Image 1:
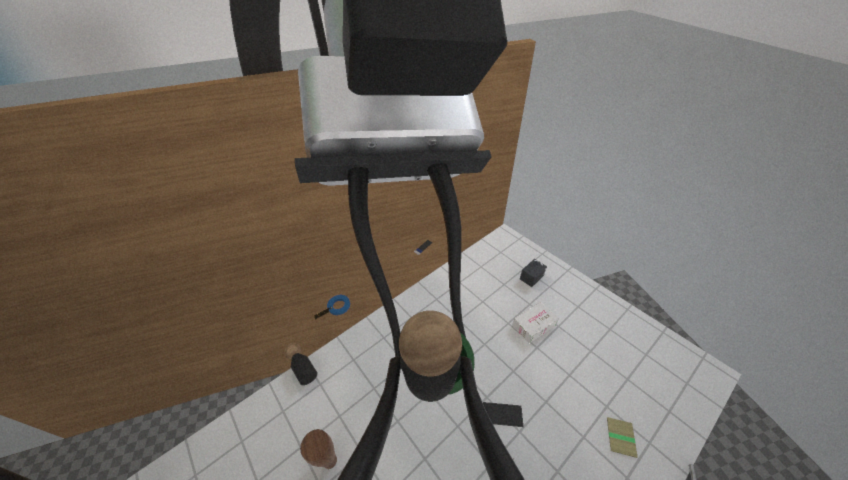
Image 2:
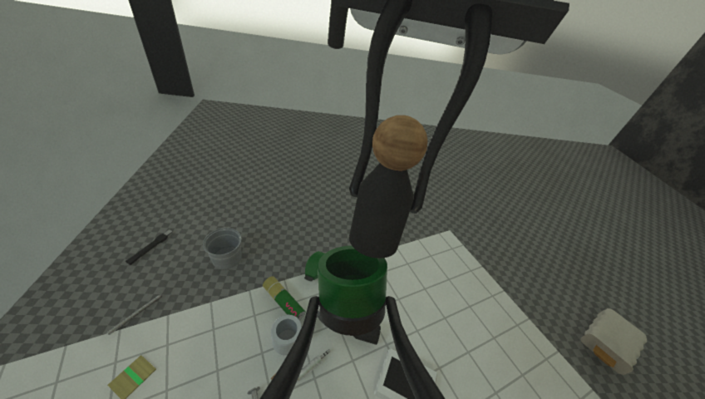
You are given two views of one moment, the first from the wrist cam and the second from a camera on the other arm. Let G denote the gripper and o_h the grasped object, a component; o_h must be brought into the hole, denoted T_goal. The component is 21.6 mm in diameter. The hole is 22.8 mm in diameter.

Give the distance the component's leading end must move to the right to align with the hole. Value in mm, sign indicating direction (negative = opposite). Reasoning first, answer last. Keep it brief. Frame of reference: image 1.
Leading end at (430, 373), hole at (443, 358)
Gap along the axis ≈ 7.2 mm
Pushed straight in, it lands at (427, 375)
Its miss has a component of 16.6 px to the left
Scale that way ≈ 2.19 px/mm
Offset = 16.6 / 2.19 = 7.6 mm
Final answer: 7.6

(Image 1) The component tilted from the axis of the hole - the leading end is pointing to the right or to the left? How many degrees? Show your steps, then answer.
Leading end at (430, 373)
50 mm back along its center line: (430, 337)
If it were straight, that would be at (465, 356)
The difference has a component of 33.4 px to the left
At about 3.33 px/mm, that's 33.4 / 3.33 = 10.0 mm
Its tail end leans asin(10.0 / 50) = 12° that way, so its leading end points to the right
Final answer: 12° right

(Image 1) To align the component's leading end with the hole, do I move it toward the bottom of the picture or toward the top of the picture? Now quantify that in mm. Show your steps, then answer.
Leading end at (430, 373), hole at (443, 358)
Gap along the axis ≈ 7.2 mm
Pushed straight in, it lands at (427, 375)
Its miss has a component of 17.0 px toward the bottom of the picture
Scale that way ≈ 2.38 px/mm
Offset = 17.0 / 2.38 = 7.1 mm
Final answer: 7.1 mm up

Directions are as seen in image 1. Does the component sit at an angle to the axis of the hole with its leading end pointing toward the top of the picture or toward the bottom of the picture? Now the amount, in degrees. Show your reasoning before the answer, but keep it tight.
Leading end at (430, 373)
50 mm back along its center line: (430, 337)
If it were straight, that would be at (465, 356)
The difference has a component of 18.8 px toward the top of the picture
At about 3.55 px/mm, that's 18.8 / 3.55 = 5.3 mm
Its tail end leans asin(5.3 / 50) = 6° that way, so its leading end points toward the bottom of the picture
Final answer: 6° down
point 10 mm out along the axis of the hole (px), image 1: (449, 355)
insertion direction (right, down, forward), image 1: [-0.18, 0.45, 0.87]
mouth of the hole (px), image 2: (352, 263)
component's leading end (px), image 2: (373, 241)
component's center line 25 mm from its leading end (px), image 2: (386, 191)
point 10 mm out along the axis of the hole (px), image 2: (352, 242)
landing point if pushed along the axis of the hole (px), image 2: (372, 256)

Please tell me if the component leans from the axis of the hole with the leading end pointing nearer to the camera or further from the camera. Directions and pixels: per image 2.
further
